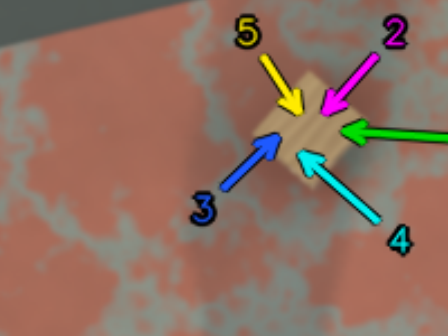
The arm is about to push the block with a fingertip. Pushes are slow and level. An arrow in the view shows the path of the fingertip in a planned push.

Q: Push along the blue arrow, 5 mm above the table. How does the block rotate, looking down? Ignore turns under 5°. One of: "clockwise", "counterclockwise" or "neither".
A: clockwise
